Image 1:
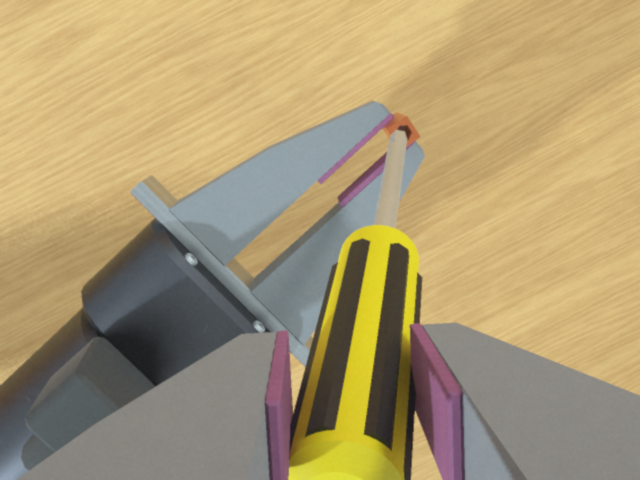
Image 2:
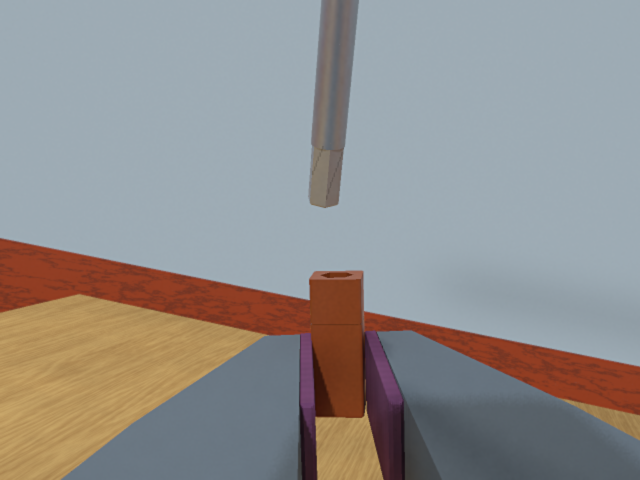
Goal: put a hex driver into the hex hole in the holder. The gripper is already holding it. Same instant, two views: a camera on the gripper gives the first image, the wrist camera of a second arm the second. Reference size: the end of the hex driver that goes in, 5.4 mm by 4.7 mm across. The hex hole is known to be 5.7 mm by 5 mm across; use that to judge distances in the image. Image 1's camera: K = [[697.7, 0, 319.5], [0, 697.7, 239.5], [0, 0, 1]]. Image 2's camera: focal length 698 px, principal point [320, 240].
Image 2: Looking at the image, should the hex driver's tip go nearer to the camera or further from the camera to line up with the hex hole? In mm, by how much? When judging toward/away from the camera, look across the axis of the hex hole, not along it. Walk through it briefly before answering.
Tip at [323, 202], hex hole at [336, 274]
Gap along the axis ≈ 12.7 mm
Pushed straight in, it lands at [325, 278]
Its miss has a component of 3.0 px nearer to the camera
Scale that way ≈ 1.1 px/mm
Offset = 3.0 / 1.1 = 2.7 mm
Answer: Further, 2.7 mm
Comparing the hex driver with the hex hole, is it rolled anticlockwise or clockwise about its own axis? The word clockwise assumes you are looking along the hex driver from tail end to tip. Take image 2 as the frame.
Clockwise
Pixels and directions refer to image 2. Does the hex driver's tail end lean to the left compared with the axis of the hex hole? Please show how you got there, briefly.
Tip at [323, 202]
20 mm back along its center line: [333, 81]
If it were straight, that would be at [319, 78]
The difference has a component of 13.9 px to the right
At about 6.4 px/mm, that's 13.9 / 6.4 = 2.2 mm
Its tail end leans asin(2.2 / 20) = 6° that way, so its tip points to the left
Answer: No
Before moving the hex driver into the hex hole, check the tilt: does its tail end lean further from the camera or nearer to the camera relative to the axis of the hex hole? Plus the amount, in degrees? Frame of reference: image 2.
Nearer, 19°
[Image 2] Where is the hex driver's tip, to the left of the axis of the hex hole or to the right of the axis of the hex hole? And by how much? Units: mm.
Left, 1.9 mm
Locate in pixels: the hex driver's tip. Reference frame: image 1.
[398, 137]
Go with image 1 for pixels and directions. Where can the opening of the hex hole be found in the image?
[403, 133]
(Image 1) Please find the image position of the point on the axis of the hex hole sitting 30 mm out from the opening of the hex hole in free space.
[417, 141]
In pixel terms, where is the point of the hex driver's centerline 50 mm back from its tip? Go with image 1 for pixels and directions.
[386, 211]
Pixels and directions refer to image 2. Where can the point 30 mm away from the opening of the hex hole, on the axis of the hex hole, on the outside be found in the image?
[331, 96]
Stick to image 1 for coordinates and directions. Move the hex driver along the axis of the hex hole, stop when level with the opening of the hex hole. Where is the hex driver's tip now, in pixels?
[393, 133]
